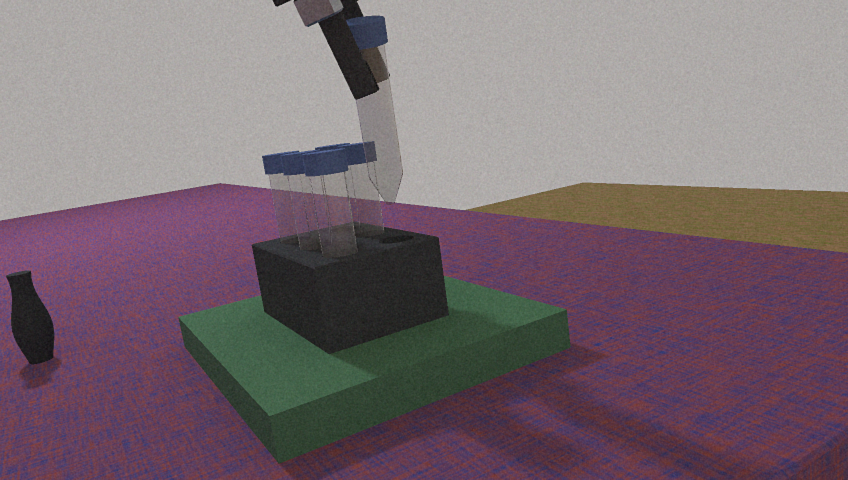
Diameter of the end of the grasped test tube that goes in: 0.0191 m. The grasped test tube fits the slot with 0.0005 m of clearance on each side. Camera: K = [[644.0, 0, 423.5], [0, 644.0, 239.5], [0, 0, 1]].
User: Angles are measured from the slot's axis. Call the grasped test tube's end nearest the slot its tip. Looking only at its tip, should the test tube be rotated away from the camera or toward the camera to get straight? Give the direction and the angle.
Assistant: Toward the camera, 17°
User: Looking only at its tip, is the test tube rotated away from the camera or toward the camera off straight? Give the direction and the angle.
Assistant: Away from the camera, 17°
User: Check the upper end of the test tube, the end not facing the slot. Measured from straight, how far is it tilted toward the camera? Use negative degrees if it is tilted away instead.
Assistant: 17°
